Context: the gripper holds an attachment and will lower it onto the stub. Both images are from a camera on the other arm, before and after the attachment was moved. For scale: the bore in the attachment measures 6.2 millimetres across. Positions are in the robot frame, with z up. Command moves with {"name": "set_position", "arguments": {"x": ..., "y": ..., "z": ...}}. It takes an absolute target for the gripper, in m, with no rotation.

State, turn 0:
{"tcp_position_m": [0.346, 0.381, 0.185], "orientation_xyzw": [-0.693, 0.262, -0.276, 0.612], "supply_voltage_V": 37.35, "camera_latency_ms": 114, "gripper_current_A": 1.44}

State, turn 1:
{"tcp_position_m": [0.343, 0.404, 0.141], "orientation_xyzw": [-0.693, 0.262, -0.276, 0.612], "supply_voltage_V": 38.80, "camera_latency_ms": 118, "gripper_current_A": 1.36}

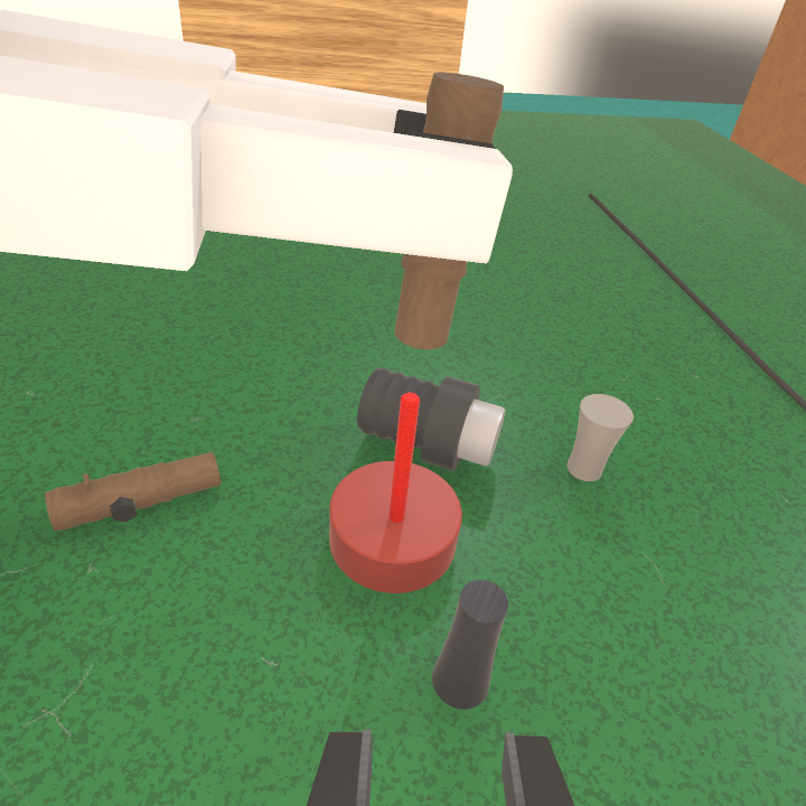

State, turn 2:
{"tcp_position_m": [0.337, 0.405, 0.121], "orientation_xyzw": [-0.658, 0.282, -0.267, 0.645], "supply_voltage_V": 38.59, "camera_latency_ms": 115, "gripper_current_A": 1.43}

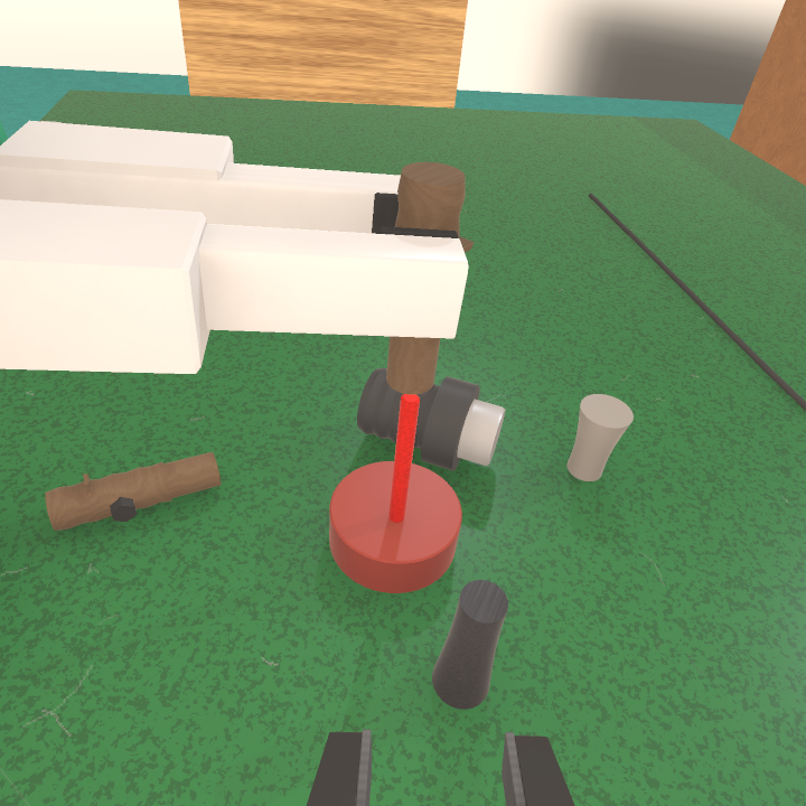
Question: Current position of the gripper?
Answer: [0.337, 0.405, 0.121]

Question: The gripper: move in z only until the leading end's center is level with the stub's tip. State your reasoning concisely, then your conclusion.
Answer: Now at [0.337, 0.405, 0.121]
Move by [0.000, 0.000, -0.009]
x: 0.337 + 0.000 = 0.337
y: 0.405 + 0.000 = 0.405
z: 0.121 - 0.009 = 0.112
Answer: {"name": "set_position", "arguments": {"x": 0.337, "y": 0.405, "z": 0.112}}
